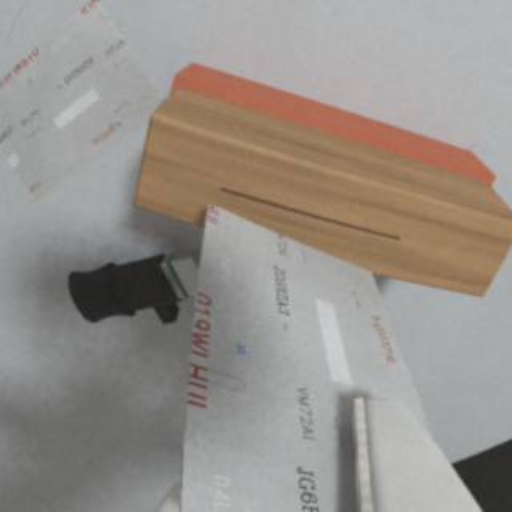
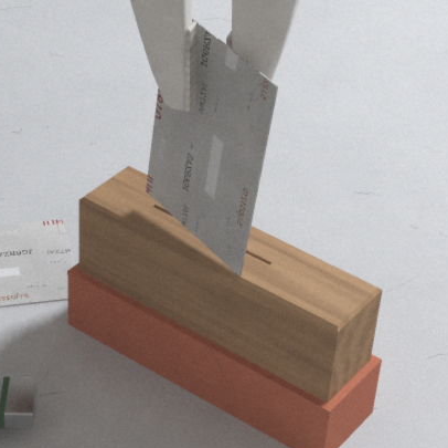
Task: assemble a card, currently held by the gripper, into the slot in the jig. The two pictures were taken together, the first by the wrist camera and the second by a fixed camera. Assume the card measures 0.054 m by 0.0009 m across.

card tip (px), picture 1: (294, 241)
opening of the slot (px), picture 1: (312, 216)
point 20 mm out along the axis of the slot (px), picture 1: (315, 253)
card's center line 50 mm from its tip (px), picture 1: (318, 380)
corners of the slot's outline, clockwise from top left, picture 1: (225, 188), (396, 237), (395, 240), (224, 192)
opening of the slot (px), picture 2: (211, 233)
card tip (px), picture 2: (192, 232)
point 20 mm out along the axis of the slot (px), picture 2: (214, 190)
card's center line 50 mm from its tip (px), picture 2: (208, 127)
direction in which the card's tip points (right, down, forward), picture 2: [-0.14, 0.69, 0.71]
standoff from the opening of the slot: 3 mm
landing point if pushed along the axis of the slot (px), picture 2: (191, 240)
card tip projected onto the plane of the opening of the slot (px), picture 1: (294, 235)
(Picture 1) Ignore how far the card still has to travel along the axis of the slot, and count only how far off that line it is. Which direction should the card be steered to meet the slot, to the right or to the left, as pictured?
It should be steered to the right.
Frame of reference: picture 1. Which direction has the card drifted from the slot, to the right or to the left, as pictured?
It has drifted to the left.
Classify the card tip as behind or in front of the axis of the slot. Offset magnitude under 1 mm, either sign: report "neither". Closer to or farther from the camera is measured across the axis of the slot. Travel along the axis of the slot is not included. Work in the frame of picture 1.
behind
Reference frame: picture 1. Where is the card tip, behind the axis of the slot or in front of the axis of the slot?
behind
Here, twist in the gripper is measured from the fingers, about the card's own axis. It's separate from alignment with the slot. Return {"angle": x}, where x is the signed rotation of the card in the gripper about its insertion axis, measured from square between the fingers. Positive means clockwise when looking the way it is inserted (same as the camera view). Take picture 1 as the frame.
{"angle": 31}
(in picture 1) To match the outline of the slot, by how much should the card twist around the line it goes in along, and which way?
Anticlockwise, 12°.
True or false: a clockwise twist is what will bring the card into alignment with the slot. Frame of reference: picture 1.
False
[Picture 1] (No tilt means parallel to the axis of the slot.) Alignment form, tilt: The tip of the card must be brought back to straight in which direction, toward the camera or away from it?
The tip must be brought back 4° away from the camera.
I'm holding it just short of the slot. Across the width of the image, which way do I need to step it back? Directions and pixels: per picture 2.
To the right.
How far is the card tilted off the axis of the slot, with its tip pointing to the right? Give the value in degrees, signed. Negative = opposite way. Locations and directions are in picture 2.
-4
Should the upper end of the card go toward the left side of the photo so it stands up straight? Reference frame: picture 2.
Yes
